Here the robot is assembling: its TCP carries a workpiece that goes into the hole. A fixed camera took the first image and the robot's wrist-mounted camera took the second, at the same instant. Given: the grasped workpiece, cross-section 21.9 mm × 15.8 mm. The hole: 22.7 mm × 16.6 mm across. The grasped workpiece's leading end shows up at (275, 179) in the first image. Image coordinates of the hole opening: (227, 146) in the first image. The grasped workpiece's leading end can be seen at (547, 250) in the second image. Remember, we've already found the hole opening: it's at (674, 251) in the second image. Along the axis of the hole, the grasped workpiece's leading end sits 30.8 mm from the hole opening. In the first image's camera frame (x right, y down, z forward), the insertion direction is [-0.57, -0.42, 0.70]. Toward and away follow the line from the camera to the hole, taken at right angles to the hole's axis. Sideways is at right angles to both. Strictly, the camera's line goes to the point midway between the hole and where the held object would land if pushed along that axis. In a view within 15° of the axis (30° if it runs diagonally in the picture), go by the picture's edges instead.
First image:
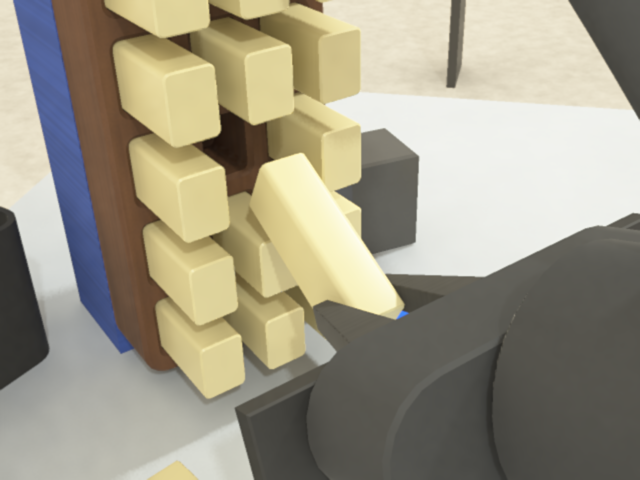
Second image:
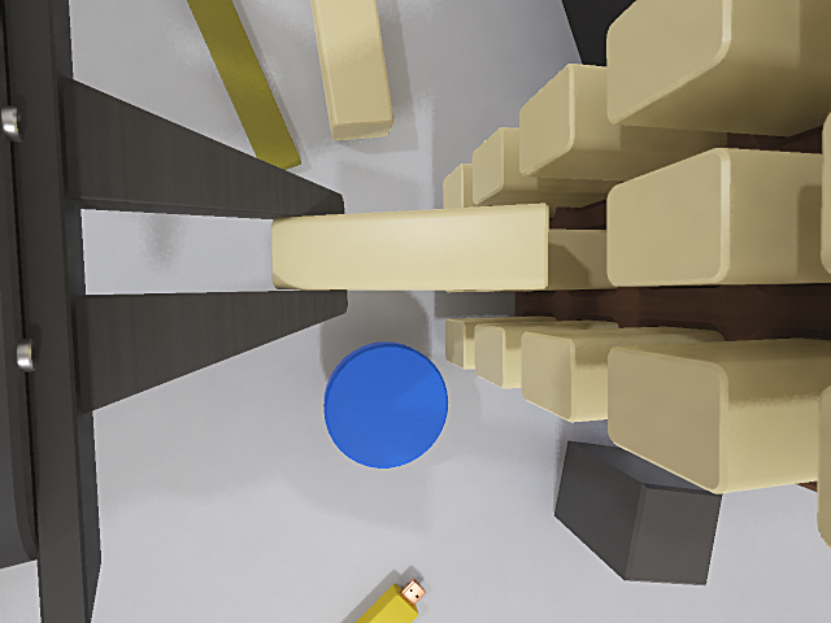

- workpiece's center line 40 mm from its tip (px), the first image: (340, 281)
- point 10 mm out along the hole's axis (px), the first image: (242, 156)
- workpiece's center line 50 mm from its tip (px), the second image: (327, 256)
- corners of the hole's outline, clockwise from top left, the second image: (638, 221), (719, 202), (718, 287), (638, 289)
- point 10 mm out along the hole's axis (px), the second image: (634, 250)
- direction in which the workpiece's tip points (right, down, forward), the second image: [0.96, 0.01, -0.28]
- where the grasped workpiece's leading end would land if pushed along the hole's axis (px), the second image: (675, 250)
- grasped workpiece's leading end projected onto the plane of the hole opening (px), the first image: (227, 145)
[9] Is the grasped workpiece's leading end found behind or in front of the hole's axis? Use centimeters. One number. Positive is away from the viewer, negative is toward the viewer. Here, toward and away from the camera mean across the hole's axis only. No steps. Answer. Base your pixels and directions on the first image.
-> -0.02
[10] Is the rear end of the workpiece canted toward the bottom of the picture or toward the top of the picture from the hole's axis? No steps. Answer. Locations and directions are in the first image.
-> down
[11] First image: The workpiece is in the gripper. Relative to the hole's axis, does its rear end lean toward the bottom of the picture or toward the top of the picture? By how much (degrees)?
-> down, 20 deg
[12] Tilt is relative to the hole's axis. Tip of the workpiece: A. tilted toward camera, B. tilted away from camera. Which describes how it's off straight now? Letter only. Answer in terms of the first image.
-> A
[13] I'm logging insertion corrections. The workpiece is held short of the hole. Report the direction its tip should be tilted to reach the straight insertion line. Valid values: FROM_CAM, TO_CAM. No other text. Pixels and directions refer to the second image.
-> FROM_CAM
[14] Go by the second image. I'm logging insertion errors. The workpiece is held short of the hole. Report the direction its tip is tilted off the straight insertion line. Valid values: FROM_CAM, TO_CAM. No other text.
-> TO_CAM
